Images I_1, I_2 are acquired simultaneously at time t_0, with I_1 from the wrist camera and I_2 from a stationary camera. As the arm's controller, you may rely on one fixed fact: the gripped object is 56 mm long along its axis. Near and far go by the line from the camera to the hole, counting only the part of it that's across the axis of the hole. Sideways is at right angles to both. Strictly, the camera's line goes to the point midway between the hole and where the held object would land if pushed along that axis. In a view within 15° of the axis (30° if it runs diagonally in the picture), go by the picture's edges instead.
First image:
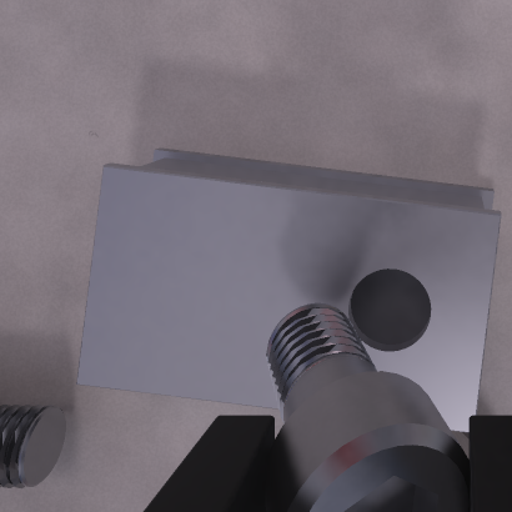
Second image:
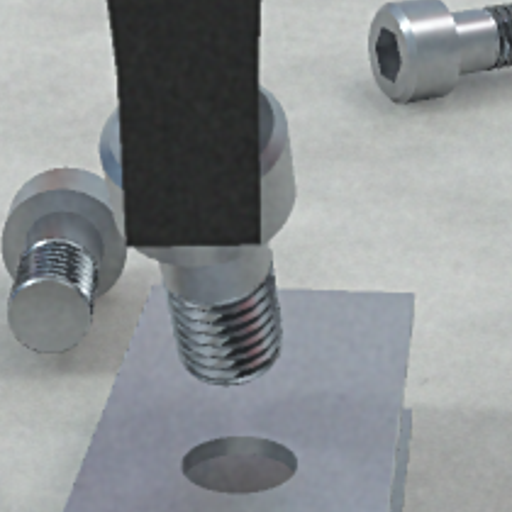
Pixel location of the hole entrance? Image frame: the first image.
[389, 310]
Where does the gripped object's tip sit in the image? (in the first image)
[310, 342]
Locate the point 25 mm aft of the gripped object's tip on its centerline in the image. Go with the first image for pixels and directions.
[336, 408]
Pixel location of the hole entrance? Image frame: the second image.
[239, 464]
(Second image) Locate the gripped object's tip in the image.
[231, 346]
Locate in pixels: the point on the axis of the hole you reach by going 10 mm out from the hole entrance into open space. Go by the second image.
[238, 414]
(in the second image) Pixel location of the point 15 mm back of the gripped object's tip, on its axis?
[221, 293]
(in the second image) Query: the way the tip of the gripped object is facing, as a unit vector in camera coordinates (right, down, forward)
[0.15, 0.62, 0.77]
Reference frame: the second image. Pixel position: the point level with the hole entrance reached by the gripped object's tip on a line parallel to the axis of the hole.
[232, 420]
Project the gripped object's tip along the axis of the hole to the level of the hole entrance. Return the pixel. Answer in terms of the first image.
[323, 315]
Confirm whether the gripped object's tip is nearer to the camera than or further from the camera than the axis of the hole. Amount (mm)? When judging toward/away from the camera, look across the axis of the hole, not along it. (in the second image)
17 mm further
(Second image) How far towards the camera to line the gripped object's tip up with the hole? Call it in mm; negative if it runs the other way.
17
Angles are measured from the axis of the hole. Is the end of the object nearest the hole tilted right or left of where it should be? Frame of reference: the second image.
right
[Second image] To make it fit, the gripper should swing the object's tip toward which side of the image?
Left
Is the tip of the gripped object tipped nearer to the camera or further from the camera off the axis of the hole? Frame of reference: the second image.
Further
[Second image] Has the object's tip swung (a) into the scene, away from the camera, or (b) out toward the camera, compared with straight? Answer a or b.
a
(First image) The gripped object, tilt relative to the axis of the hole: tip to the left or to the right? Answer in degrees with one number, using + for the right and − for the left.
-24
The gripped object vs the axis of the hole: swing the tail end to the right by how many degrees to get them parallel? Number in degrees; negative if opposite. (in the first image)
-24
